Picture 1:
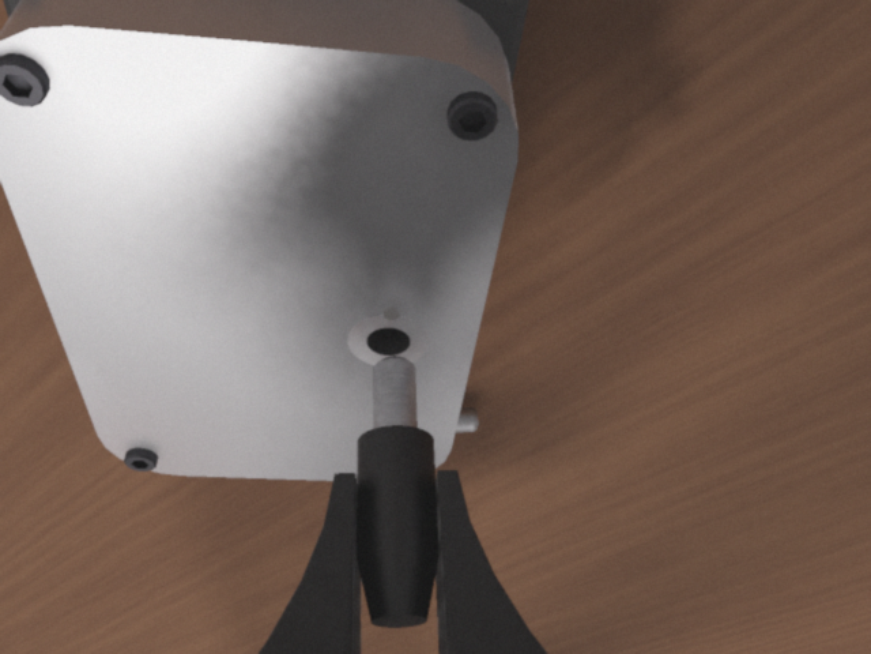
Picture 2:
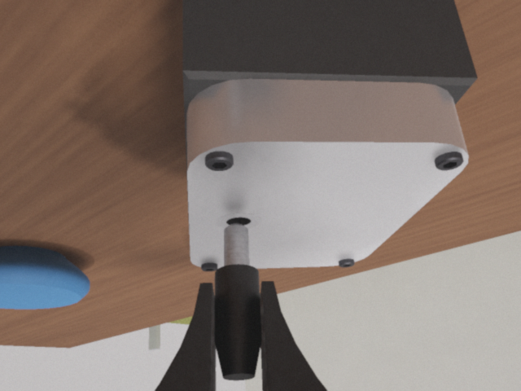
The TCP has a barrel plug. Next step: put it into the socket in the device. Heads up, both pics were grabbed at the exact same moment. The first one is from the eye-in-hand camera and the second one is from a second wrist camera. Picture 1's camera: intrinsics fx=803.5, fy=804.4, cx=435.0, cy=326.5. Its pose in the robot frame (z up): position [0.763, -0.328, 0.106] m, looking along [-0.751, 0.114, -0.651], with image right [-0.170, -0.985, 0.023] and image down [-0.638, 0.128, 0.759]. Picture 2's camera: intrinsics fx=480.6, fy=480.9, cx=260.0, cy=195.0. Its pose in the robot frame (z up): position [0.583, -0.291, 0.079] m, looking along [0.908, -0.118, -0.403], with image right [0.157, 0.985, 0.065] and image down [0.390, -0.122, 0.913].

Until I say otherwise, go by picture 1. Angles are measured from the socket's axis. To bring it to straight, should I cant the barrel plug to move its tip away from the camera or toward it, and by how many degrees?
Tip away from the camera, 8°
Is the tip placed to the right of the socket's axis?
yes
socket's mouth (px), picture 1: (388, 341)
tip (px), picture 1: (394, 363)
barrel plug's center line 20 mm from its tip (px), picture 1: (397, 513)
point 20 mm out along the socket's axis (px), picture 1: (386, 478)
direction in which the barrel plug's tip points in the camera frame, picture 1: [-0.04, -0.85, 0.53]
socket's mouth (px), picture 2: (238, 221)
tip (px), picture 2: (235, 227)
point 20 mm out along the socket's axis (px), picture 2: (243, 309)
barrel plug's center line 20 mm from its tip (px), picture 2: (237, 314)
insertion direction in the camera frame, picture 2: [-0.06, -0.91, 0.40]
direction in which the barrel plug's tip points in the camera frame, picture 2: [-0.04, -0.85, 0.53]
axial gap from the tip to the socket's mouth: 2 mm
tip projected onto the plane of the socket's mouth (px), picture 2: (235, 218)
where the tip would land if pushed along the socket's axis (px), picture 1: (394, 350)
